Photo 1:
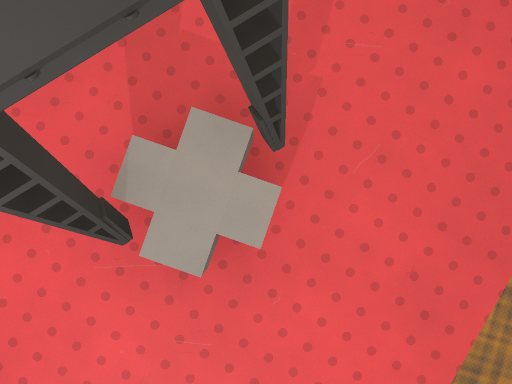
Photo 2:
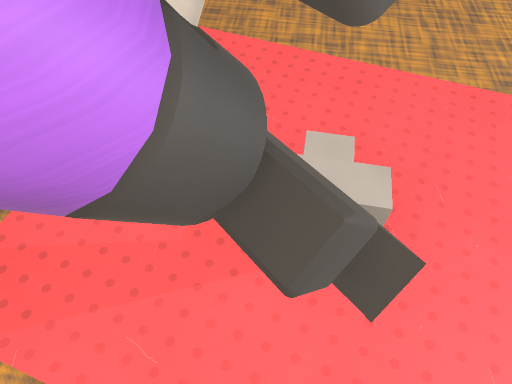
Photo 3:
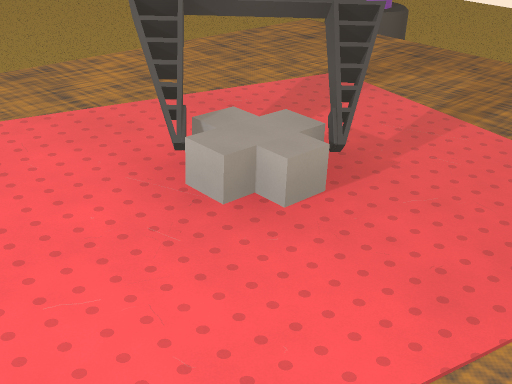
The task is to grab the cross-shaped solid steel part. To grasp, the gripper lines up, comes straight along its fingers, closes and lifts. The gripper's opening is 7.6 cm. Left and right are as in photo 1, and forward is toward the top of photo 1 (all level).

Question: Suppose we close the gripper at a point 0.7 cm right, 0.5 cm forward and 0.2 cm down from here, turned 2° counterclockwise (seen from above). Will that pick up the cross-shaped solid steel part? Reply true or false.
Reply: false
